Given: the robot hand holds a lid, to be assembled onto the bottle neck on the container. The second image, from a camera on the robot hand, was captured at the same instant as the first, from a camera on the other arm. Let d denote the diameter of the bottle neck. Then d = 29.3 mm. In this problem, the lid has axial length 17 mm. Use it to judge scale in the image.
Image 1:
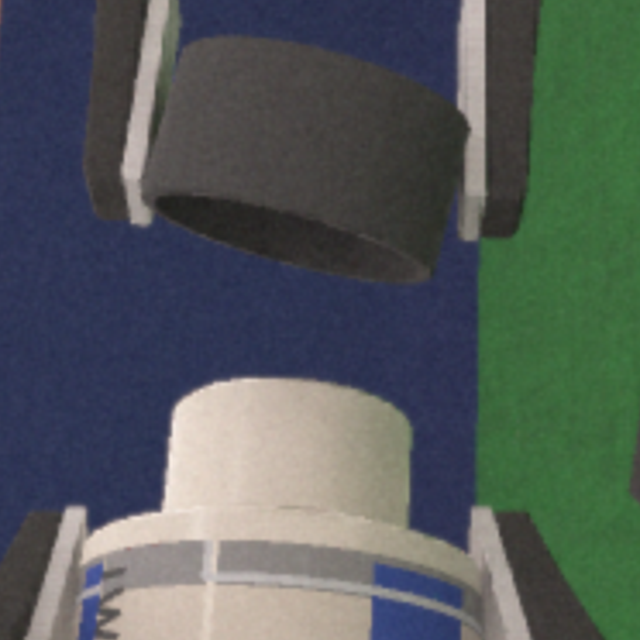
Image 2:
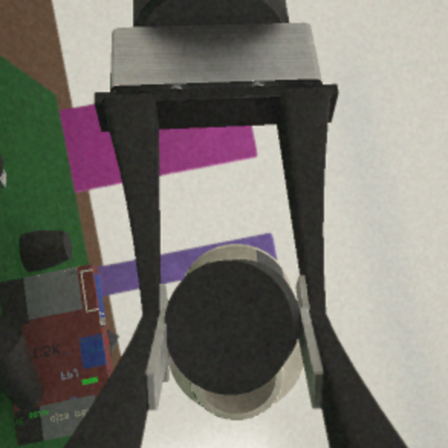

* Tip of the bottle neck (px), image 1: [292, 420]
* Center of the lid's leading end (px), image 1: [285, 239]
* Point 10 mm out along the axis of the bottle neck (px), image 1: [297, 345]
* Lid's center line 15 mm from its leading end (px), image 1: [320, 114]
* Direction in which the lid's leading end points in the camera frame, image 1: [-0.26, 0.96, -0.14]
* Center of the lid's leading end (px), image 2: [240, 319]
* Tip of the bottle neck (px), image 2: [237, 378]
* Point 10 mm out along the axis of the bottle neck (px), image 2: [237, 394]
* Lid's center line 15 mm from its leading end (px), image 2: [229, 326]
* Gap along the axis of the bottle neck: 12.5 mm
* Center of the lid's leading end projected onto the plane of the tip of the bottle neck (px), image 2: [240, 303]
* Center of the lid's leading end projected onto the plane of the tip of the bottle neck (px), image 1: [277, 342]
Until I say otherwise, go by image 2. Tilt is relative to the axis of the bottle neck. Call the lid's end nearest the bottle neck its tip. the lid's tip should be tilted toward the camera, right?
yes
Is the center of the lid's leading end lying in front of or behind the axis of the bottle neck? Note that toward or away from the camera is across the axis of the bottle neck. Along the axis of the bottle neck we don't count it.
In front
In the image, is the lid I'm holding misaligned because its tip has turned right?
Yes
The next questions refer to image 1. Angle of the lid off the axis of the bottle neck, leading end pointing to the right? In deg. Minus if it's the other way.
-10.9
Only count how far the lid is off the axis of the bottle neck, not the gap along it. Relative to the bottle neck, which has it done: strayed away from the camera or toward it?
toward
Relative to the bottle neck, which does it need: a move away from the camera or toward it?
away
